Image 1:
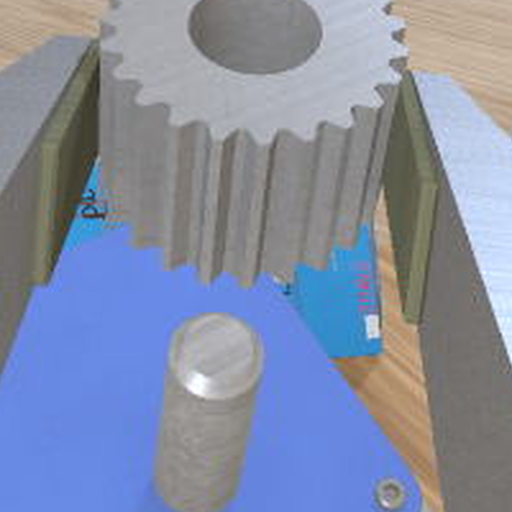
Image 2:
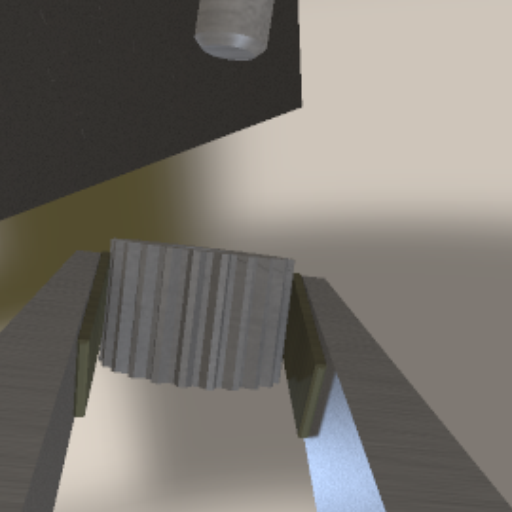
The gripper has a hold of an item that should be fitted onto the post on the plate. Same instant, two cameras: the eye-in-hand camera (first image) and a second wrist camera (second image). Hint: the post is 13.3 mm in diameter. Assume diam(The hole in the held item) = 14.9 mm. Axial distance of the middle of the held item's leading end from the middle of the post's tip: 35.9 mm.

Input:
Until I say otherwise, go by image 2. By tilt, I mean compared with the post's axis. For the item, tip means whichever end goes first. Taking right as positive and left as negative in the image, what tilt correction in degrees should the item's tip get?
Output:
2°
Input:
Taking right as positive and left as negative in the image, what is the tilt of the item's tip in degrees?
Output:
-2°
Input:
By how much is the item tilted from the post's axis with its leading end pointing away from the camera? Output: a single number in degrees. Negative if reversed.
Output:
0
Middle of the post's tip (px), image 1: (218, 346)
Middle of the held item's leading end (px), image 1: (240, 166)
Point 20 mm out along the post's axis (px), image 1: (233, 252)
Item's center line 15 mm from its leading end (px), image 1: (250, 77)
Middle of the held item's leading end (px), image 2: (203, 249)
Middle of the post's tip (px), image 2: (229, 52)
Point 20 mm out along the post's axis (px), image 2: (212, 162)
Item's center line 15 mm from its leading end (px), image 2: (194, 328)
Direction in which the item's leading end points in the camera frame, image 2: [0.12, -0.99, -0.08]
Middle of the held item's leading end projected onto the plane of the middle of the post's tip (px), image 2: (233, 53)
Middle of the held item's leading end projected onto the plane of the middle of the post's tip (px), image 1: (212, 345)
